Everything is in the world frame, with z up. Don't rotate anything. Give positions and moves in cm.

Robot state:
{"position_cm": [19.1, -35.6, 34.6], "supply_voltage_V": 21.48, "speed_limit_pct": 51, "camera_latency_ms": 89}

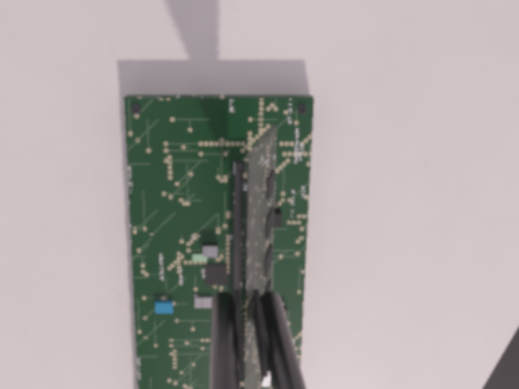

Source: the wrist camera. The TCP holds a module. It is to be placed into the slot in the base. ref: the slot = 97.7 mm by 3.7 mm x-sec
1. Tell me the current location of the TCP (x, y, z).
[19.1, -35.6, 34.6]

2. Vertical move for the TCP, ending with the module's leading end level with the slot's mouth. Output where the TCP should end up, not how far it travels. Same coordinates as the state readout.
[19.1, -35.6, 30.7]

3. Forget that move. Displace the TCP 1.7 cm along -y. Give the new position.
[19.1, -37.3, 34.6]
